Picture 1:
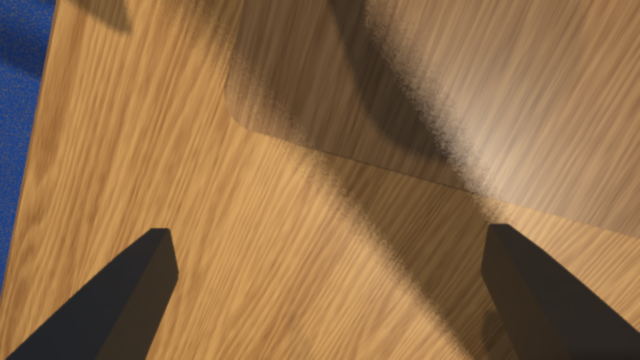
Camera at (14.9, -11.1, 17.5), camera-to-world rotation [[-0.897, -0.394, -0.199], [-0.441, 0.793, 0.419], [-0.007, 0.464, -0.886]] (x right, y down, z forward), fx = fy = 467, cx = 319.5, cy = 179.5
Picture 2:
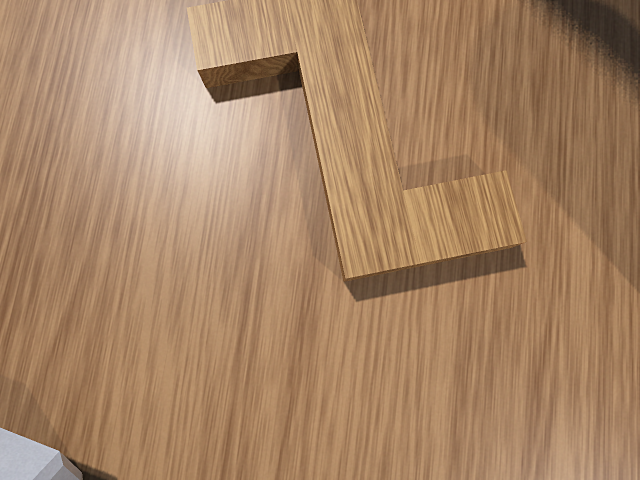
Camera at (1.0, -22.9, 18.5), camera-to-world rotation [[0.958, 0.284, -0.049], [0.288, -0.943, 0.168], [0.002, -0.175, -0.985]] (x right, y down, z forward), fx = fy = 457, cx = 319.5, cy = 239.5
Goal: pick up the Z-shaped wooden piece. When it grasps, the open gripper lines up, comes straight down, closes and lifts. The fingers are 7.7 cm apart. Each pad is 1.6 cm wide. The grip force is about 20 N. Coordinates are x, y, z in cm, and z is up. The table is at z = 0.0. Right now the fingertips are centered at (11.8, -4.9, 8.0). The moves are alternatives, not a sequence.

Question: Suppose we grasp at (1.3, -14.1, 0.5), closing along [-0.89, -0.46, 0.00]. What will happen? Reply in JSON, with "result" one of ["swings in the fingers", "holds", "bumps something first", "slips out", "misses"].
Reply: {"result": "holds"}

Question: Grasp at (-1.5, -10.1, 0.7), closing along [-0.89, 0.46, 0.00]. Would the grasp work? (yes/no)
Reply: no

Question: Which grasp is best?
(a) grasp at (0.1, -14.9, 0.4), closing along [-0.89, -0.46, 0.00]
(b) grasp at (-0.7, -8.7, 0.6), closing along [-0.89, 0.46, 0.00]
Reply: (a)

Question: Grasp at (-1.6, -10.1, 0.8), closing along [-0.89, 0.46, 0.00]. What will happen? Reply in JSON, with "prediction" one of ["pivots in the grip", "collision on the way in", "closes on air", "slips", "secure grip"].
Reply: {"prediction": "slips"}

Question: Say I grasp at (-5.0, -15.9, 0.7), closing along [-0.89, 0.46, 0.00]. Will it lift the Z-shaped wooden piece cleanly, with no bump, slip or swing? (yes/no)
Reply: no

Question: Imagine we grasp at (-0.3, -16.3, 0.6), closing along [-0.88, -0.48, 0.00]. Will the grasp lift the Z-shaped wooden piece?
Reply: Yes.

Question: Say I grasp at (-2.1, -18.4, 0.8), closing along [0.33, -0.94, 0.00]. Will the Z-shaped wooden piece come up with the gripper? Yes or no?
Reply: No
